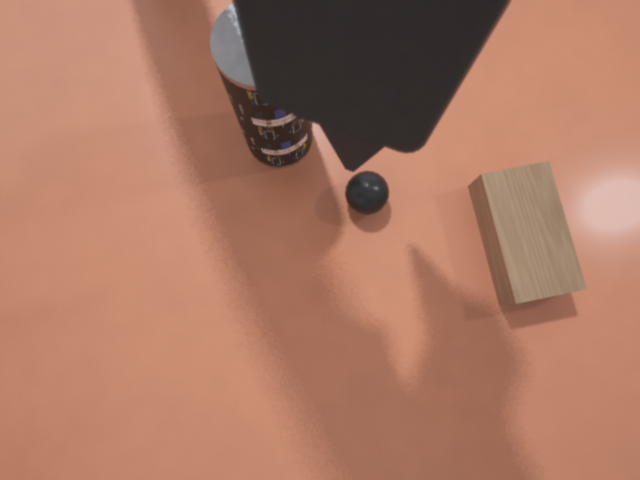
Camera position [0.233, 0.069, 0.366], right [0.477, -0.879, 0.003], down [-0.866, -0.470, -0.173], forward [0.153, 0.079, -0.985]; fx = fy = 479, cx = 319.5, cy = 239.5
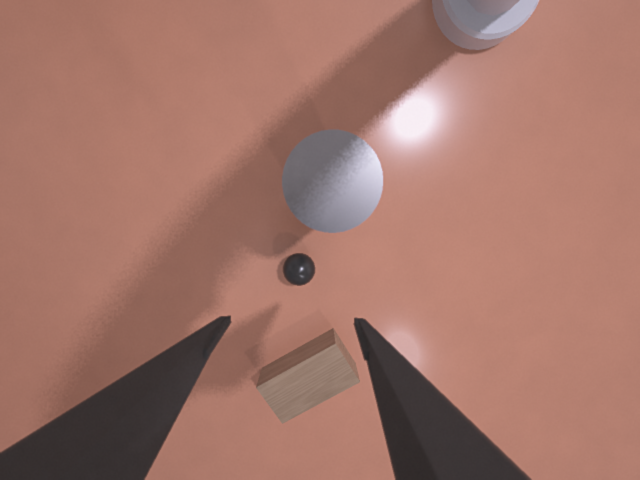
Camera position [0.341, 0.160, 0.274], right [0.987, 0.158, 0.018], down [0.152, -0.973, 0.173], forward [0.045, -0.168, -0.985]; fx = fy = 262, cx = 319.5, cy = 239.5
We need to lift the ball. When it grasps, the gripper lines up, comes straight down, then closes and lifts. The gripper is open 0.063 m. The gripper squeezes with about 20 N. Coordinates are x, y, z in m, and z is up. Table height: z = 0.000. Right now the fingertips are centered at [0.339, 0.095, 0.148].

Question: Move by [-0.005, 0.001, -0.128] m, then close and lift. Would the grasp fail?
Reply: Yes.
